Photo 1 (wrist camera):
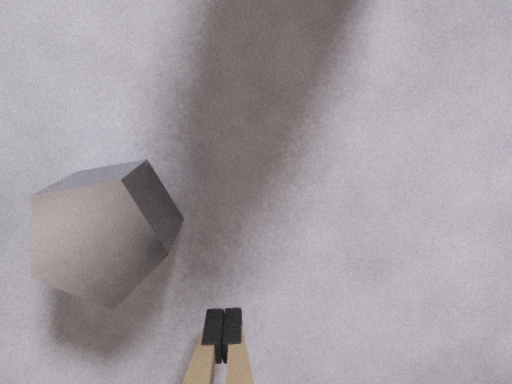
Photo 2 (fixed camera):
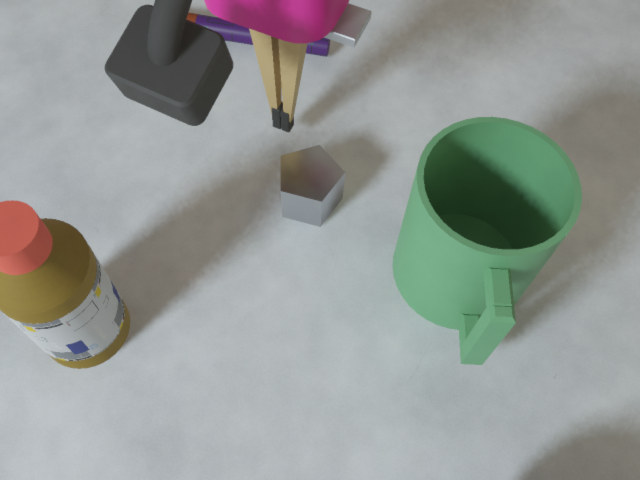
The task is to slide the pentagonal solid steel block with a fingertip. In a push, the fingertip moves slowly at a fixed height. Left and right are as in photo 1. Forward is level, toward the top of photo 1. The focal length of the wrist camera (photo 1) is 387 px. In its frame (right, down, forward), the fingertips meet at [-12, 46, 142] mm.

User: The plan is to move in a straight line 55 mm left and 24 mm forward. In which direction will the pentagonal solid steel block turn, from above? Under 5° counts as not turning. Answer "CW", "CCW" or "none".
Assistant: CW

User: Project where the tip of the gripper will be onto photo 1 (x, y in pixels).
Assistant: [64, 258]

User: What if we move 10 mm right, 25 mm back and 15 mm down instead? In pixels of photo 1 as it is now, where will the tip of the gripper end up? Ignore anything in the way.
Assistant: [251, 349]

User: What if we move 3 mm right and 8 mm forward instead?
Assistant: [231, 298]

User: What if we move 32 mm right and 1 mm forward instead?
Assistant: [312, 312]

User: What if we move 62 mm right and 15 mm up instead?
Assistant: [408, 340]
